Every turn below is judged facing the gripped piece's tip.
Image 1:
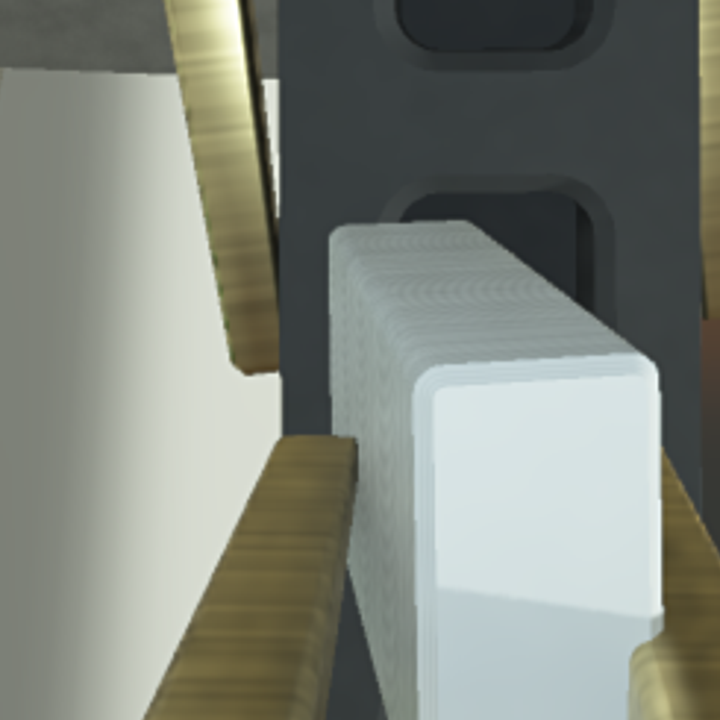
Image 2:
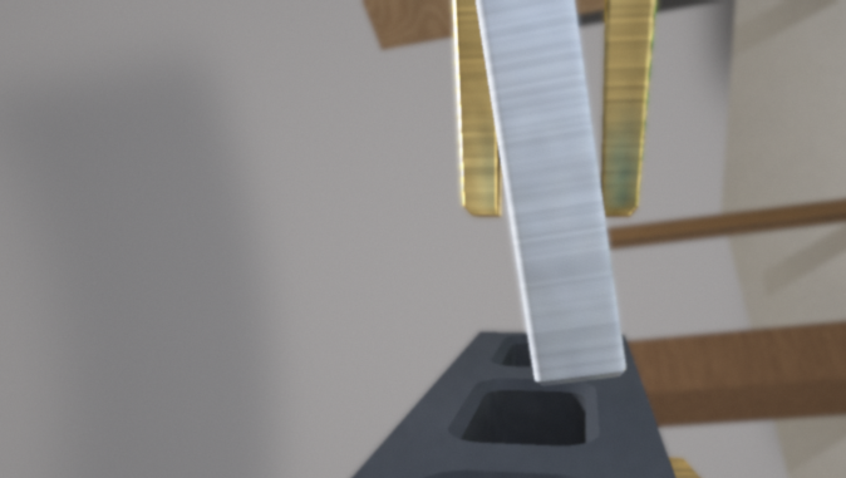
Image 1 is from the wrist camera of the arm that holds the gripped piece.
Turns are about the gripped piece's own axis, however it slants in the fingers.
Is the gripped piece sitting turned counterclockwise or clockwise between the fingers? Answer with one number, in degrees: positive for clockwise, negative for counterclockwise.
2
